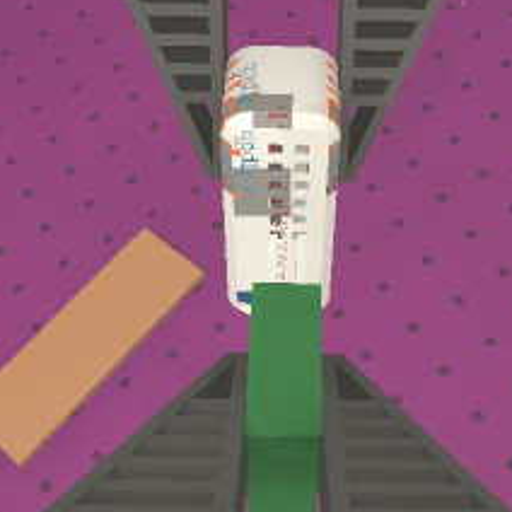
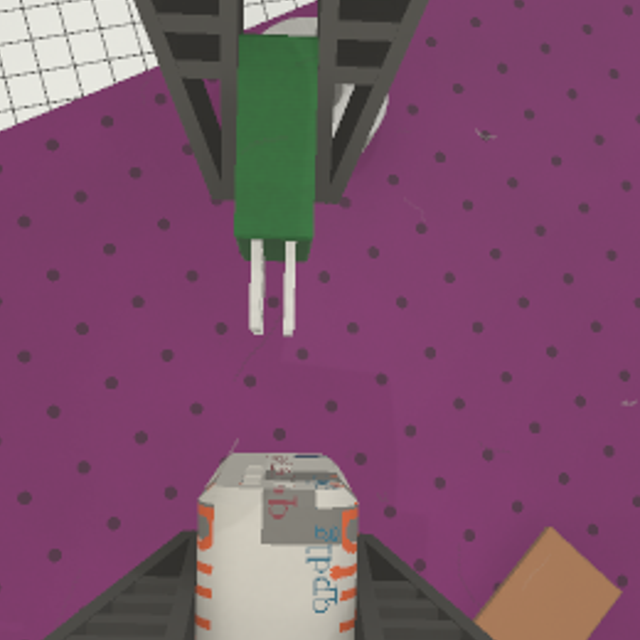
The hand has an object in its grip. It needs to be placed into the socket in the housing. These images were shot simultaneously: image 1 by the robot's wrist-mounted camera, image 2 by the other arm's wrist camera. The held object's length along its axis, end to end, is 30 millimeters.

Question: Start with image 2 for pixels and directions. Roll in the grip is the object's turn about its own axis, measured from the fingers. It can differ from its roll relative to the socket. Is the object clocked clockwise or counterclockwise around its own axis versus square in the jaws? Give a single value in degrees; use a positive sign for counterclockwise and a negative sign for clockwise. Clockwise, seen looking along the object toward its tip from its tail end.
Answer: 0
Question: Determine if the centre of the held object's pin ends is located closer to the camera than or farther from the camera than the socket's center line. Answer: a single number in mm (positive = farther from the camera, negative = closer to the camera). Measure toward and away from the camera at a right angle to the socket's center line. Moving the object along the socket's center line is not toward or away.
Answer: 0.0
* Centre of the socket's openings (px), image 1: (288, 195)
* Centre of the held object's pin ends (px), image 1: (286, 281)
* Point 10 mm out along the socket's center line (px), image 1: (287, 247)
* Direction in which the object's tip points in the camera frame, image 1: [0.00, -0.72, 0.69]
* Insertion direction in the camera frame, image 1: [0.00, -0.72, 0.69]
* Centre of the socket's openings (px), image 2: (268, 474)
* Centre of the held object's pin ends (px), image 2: (272, 332)
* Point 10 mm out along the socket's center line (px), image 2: (270, 385)
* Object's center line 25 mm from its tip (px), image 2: (278, 107)
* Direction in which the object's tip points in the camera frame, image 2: [-0.03, 1.00, 0.03]
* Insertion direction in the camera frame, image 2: [-0.03, 1.00, 0.03]
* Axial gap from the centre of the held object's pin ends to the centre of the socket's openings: 16.0 mm
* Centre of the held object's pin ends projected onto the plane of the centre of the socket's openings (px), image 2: (268, 474)
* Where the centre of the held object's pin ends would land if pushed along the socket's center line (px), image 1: (288, 195)
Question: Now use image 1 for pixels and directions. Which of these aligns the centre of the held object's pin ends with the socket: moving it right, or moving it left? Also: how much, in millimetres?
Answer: 0.0 mm
